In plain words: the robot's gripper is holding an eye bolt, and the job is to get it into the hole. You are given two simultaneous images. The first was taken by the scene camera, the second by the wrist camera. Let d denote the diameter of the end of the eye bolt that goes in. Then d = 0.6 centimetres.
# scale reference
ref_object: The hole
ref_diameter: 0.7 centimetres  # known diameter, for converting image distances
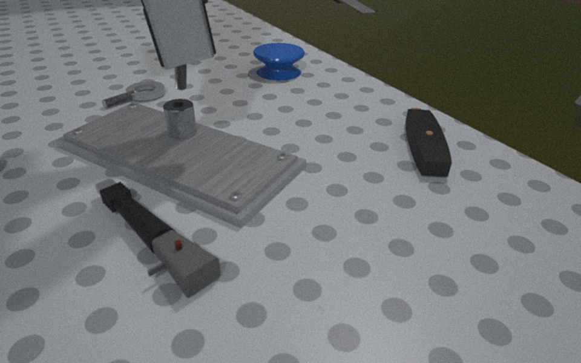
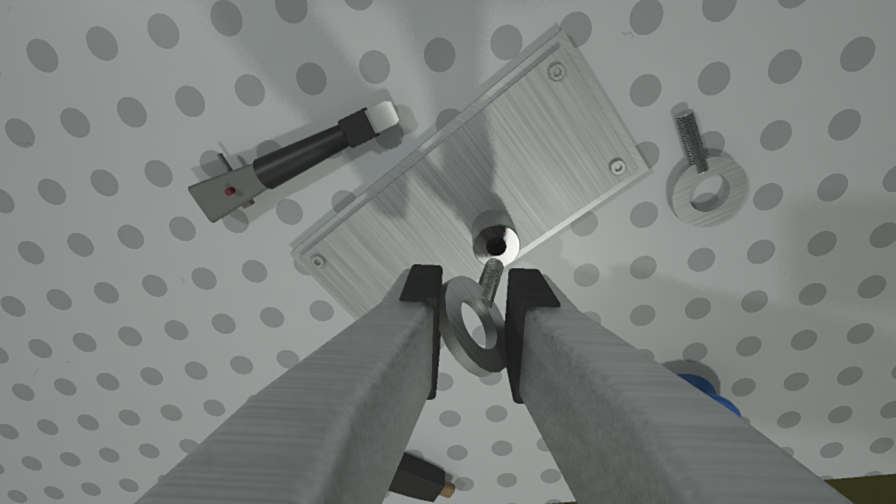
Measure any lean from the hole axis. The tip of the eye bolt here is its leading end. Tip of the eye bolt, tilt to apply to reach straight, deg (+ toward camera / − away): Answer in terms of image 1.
13.3°

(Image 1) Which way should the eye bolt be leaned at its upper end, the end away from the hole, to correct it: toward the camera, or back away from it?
Back away from it

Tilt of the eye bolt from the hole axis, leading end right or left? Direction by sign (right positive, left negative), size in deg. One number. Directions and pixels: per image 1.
-6.5

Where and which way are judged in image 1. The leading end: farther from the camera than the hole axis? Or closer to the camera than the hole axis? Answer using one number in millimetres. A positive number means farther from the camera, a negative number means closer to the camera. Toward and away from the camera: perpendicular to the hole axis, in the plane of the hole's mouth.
-1
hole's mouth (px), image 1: [178, 104]
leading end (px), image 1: [180, 87]
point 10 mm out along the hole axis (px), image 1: [175, 86]
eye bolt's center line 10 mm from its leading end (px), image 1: [180, 70]
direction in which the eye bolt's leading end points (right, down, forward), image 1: [-0.18, 0.68, 0.71]
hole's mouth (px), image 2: [496, 246]
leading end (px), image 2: [494, 265]
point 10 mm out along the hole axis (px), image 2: [498, 258]
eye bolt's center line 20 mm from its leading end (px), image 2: [482, 301]
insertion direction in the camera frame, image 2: [0.03, -0.39, 0.92]
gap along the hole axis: 10 mm
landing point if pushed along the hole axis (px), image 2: [492, 253]
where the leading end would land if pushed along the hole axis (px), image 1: [183, 104]
